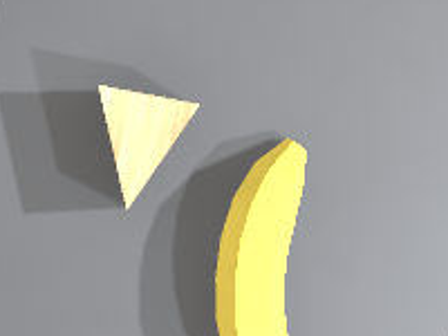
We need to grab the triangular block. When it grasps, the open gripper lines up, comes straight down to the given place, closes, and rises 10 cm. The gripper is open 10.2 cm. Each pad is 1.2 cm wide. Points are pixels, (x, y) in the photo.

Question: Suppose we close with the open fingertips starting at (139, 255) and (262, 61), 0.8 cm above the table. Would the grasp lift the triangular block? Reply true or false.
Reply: false
